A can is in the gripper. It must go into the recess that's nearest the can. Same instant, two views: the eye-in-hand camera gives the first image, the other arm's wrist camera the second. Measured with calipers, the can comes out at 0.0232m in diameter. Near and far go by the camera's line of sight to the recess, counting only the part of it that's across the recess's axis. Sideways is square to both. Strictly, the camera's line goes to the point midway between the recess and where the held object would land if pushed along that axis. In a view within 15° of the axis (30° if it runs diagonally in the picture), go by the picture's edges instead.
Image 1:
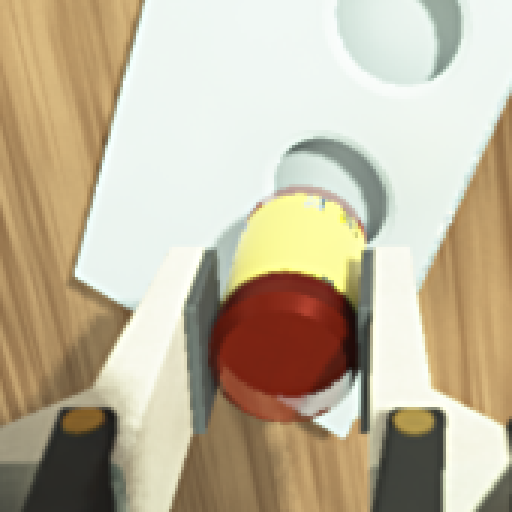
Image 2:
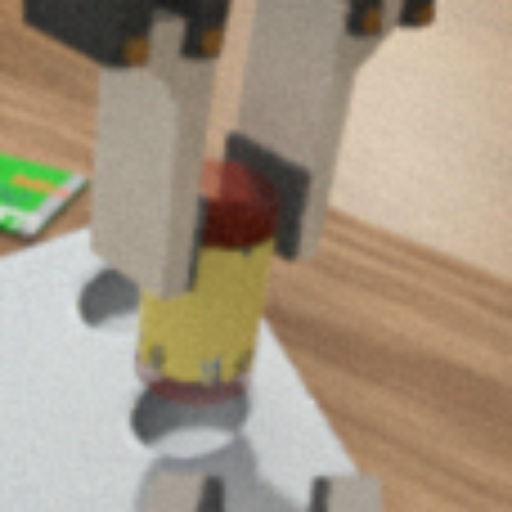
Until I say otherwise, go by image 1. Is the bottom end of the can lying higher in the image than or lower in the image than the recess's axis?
lower

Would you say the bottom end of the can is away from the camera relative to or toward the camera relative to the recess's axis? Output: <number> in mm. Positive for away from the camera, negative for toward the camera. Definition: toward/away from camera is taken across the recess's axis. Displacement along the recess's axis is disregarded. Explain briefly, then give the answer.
Image 1: leading end at (305, 236), recess at (327, 197)
Image 2: leading end at (191, 379), recess at (189, 408)
Let g be the gap along the axis, d the offset away from image 1's camera, and s the offset downward in image 1
s ≈ 2.5 mm
In image 1 it looks 8.1 mm out along the axis: 0.57 g + 0.82 d - 0.01 s = 8.1
In image 2 it looks 5.4 mm out along the axis: 0.7 g - 0.7 d - 0.14 s = 5.4
Solving: g = 10.7 mm, d = 2.5 mm
Answer: 2.5

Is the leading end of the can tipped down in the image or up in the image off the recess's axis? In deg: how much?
up, 16 degrees

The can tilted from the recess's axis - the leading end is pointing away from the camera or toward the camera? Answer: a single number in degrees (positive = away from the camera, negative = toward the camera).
15
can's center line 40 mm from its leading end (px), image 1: (284, 357)
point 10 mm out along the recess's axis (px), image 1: (305, 218)
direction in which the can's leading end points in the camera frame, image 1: [0.00, -0.35, 0.94]
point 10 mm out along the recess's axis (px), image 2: (180, 373)
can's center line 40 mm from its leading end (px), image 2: (217, 192)
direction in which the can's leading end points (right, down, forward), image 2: [-0.19, 0.88, 0.43]
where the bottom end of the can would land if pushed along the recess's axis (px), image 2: (201, 416)
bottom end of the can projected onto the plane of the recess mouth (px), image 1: (328, 213)
